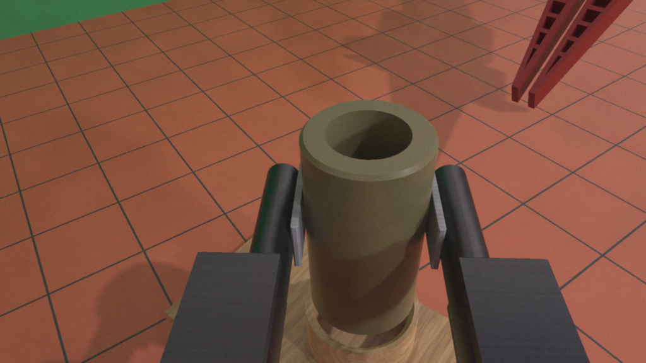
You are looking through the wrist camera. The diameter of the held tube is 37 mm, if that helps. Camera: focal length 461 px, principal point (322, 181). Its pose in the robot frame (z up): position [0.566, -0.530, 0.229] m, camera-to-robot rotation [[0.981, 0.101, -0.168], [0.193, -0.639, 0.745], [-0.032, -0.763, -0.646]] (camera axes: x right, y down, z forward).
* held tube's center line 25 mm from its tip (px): (364, 241)
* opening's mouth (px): (361, 301)
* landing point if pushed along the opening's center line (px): (361, 315)
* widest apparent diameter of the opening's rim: 95 px
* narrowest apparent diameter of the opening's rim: 80 px
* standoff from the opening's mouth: 16.8 mm
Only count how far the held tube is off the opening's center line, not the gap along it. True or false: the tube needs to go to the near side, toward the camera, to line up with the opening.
False
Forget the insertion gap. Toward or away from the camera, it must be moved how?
Away from the camera
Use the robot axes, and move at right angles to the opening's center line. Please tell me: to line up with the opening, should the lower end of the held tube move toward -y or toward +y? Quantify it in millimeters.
6.2 mm +y
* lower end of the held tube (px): (362, 288)
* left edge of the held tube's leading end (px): (311, 285)
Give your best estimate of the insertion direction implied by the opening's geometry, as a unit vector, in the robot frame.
[0.00, 0.00, -1.00]
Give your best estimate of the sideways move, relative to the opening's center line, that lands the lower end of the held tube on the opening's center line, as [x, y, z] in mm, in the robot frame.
[-0.7, 6.2, 0.0]
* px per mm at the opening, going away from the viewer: 2.1
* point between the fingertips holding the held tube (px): (365, 182)
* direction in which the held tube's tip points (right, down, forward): [0.03, 0.76, 0.65]
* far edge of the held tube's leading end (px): (363, 249)
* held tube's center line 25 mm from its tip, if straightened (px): (364, 241)
